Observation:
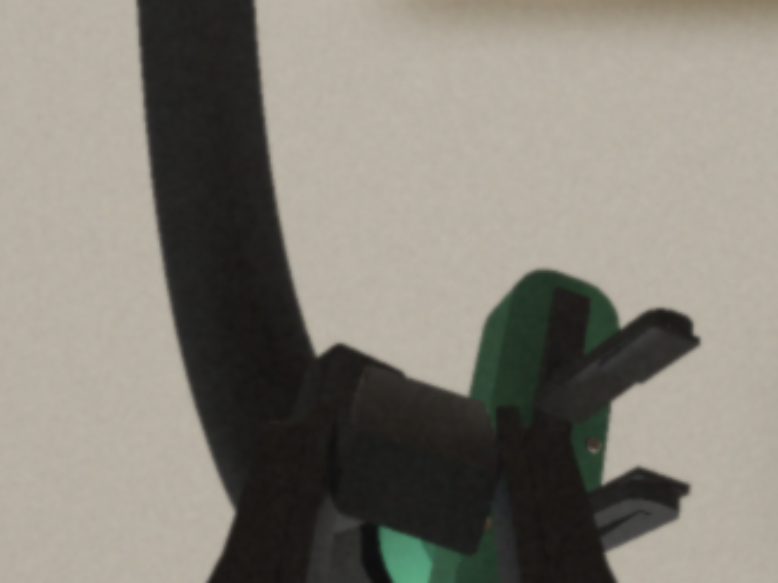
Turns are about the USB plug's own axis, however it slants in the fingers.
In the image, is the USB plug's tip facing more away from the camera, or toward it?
away
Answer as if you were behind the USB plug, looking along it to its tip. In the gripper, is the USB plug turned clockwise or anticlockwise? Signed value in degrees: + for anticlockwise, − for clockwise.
-17
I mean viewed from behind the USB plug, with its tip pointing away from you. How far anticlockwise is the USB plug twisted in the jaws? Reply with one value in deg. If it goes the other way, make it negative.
-17
